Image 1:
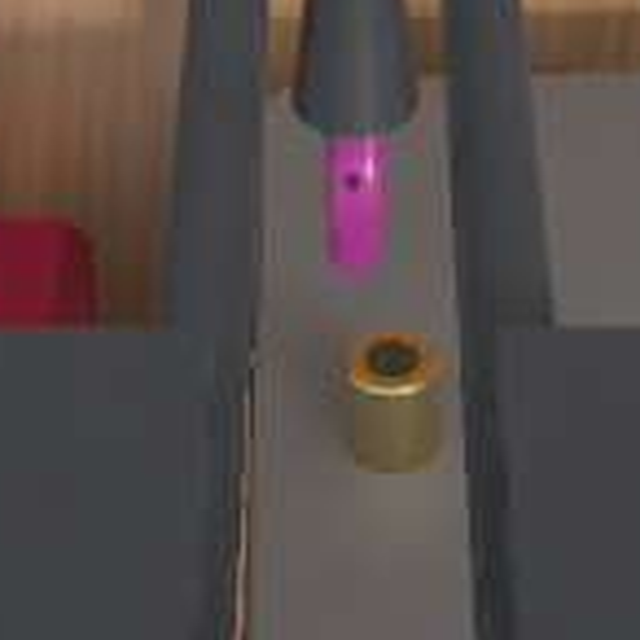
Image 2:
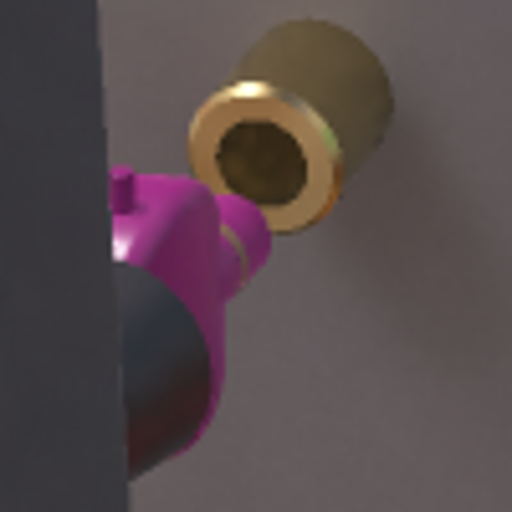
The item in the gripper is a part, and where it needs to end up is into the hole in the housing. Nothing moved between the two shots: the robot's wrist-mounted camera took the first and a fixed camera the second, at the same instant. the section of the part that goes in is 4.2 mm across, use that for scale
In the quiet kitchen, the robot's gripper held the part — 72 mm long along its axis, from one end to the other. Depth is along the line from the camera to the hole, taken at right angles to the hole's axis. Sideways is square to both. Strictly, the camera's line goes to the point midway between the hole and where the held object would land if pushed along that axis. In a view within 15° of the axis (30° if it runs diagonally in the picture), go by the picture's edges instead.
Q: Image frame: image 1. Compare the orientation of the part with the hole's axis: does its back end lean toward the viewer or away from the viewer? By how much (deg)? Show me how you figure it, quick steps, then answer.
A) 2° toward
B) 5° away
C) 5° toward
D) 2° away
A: If it were straight, the part would be seen about 53° from end-on
It's seen about 48° from end-on
Its back end leans 53 - 48 = 5° toward the viewer, so its tip points away from the viewer
=> C

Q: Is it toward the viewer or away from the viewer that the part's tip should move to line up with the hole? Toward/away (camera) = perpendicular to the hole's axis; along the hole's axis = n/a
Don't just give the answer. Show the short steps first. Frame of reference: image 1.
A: Image 1: tip at (355, 254), hole at (391, 359)
Image 2: tip at (231, 234), hole at (261, 163)
Let g be the gap along the axis, d the offset away from image 1's camera, and s the offset to the right in image 1
s ≈ -2.9 mm
In image 1 it looks 8.2 mm out along the axis: 0.77 g + 0.64 d + 0.01 s = 8.2
In image 2 it looks 0.9 mm across the axis (right is positive): 0.62 d - 0.78 s = 0.9
Solving: g = 12.5 mm, d = -2.2 mm
=> Away

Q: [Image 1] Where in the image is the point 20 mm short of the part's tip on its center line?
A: (355, 56)

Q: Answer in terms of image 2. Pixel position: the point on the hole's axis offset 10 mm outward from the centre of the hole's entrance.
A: (194, 249)

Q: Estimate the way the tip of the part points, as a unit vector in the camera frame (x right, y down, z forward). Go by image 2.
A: [0.32, -0.45, 0.84]

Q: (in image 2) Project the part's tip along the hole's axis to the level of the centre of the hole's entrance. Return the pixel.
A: (314, 127)

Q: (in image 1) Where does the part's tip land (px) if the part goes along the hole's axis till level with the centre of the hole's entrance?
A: (357, 377)

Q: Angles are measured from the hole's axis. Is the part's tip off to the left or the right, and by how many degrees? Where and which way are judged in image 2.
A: The right, 3°
